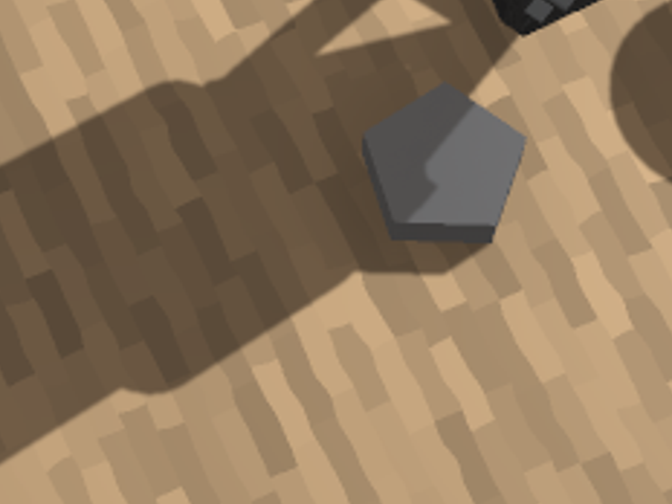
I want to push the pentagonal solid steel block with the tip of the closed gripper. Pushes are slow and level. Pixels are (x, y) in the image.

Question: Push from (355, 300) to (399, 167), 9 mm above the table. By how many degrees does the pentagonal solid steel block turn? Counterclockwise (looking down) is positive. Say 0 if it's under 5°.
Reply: -26
